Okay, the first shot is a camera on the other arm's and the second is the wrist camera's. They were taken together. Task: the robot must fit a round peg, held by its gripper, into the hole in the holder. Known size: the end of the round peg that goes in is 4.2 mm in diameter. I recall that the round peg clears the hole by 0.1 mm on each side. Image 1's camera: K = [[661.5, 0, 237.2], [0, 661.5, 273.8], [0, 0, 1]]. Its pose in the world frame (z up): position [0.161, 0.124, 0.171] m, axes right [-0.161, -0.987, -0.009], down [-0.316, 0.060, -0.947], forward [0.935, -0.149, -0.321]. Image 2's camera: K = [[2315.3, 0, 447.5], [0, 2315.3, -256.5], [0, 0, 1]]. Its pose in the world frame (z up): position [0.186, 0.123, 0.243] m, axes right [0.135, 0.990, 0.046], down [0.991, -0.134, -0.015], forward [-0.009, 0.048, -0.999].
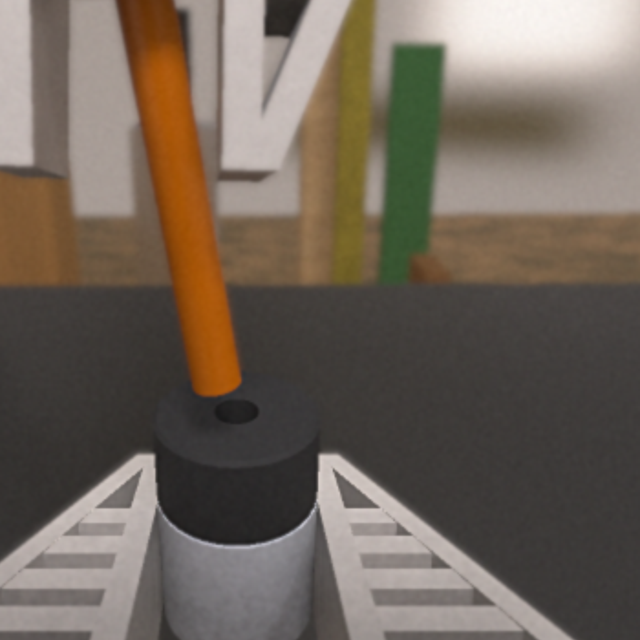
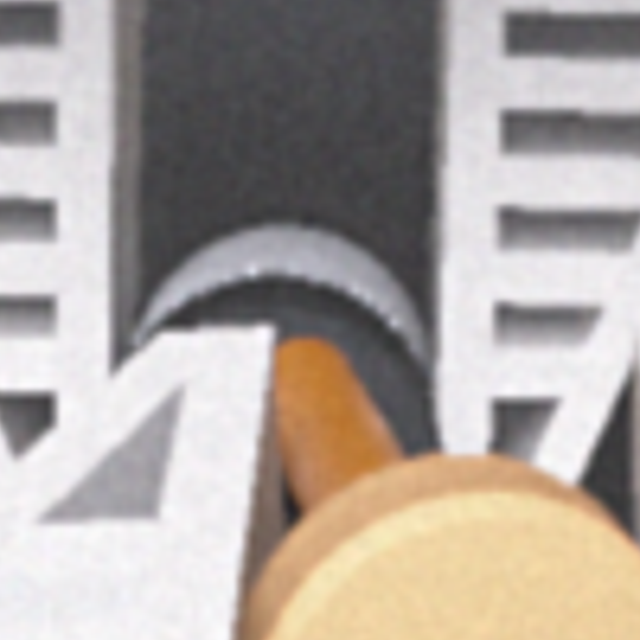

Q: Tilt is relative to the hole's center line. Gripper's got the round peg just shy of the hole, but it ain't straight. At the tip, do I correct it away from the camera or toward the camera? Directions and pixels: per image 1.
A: Away
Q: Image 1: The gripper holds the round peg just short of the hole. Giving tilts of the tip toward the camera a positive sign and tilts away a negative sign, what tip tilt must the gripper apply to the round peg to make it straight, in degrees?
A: -2°
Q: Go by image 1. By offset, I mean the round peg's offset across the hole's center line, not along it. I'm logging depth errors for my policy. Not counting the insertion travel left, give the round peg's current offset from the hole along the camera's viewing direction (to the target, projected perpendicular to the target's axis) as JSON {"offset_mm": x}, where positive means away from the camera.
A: {"offset_mm": -6.0}
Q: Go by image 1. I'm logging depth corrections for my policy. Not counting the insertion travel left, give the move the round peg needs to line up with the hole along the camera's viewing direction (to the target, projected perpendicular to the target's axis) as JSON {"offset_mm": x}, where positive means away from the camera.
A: {"offset_mm": 6.0}
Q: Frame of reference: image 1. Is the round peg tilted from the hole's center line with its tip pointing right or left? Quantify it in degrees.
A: right, 9°
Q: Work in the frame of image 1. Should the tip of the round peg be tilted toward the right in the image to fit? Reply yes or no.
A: no
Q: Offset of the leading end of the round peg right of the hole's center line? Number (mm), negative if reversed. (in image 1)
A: -1.8
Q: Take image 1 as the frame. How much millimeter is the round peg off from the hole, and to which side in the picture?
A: 1.8 mm to the left
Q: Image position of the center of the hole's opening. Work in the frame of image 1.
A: (236,411)
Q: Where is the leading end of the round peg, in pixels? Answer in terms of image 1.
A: (216,383)
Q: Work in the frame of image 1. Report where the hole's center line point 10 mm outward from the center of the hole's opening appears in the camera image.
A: (235,318)
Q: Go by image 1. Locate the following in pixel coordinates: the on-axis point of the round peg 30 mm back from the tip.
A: (147,11)
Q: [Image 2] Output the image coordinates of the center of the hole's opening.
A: (266,491)
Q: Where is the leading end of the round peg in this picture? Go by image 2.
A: (304,388)
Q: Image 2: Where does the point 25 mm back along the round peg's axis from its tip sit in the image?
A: (406,588)
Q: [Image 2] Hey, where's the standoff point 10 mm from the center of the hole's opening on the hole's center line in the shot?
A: (258,555)
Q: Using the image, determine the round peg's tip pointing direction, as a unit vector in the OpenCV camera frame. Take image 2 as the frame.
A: [-0.19, 0.02, 0.98]
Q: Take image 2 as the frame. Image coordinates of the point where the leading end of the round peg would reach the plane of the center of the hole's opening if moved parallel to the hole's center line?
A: (306,355)
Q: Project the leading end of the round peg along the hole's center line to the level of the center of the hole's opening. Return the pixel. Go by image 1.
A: (218,448)
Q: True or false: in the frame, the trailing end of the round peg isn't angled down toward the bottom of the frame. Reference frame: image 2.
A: False
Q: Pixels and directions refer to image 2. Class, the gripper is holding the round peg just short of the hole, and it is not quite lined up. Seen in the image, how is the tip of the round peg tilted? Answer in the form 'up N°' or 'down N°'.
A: up 2°
